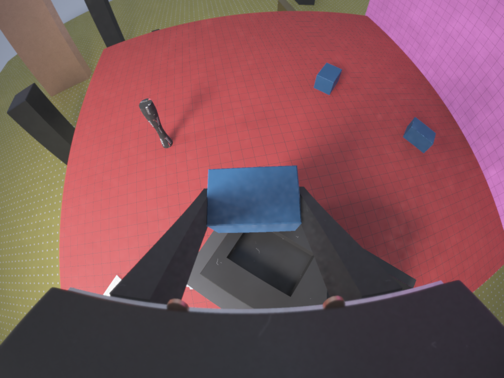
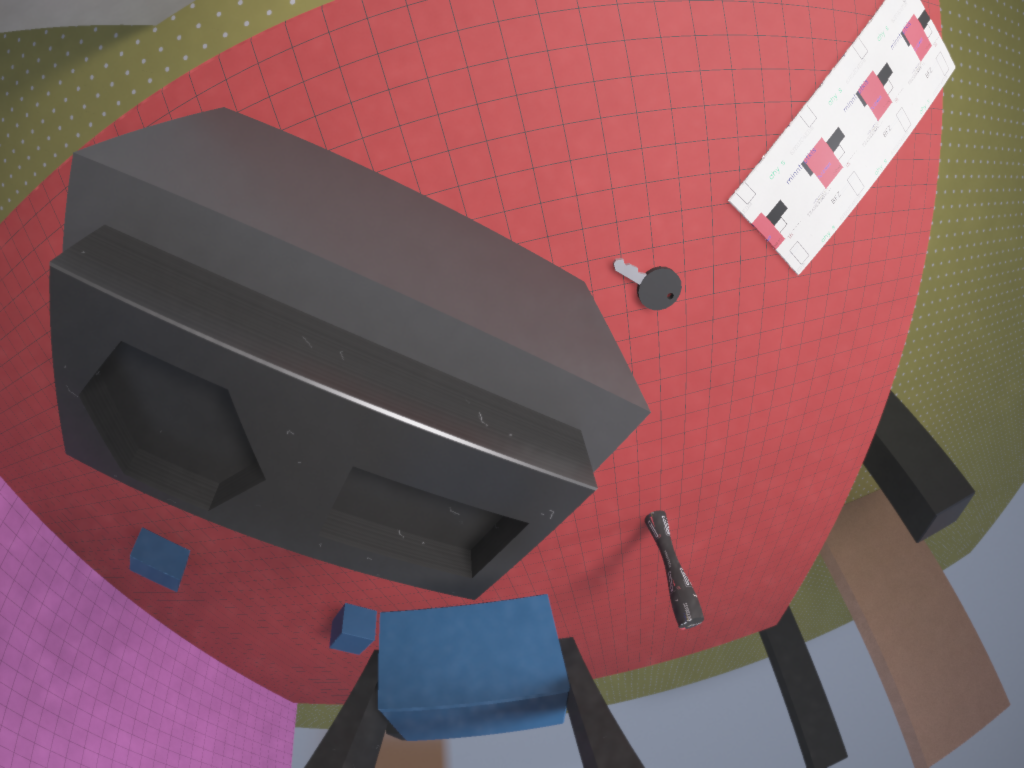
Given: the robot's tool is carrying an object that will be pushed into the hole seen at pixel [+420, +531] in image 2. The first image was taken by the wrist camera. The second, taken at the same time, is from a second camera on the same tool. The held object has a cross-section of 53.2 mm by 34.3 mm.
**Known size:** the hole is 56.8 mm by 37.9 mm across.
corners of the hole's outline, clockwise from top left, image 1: (253, 217), (315, 254), (290, 297), (226, 257)
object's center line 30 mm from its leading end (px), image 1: (253, 196)

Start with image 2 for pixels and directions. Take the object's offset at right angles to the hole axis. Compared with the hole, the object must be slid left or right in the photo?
Left

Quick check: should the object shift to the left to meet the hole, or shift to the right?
It should shift to the left.
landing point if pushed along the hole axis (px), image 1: (255, 215)

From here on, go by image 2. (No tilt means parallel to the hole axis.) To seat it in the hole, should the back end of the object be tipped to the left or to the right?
left
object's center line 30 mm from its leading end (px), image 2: (478, 709)

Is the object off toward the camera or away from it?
away
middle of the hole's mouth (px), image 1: (271, 256)

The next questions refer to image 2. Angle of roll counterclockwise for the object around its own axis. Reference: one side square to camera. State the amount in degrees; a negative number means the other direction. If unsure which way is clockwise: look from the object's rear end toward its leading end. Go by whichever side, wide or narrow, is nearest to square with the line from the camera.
+3
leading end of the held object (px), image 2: (469, 628)
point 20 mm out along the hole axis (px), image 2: (418, 587)

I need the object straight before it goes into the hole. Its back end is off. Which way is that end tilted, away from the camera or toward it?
Toward the camera.

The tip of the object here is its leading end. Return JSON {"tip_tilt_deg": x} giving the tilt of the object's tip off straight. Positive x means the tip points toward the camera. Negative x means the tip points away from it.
{"tip_tilt_deg": -5}
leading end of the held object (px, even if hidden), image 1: (255, 208)
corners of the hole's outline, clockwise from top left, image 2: (352, 466), (529, 523), (472, 578), (318, 535)
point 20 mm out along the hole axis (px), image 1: (273, 253)
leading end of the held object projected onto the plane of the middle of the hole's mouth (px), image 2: (466, 579)

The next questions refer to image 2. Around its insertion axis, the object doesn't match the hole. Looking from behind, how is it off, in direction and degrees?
Counter-clockwise by 33°

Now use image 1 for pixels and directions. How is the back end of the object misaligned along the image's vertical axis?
Tilted down

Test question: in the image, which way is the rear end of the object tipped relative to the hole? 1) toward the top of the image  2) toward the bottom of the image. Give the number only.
2

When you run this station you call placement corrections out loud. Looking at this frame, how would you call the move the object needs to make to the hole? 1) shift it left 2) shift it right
2

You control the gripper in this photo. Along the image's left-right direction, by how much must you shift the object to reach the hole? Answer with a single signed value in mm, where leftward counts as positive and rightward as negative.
-12 mm
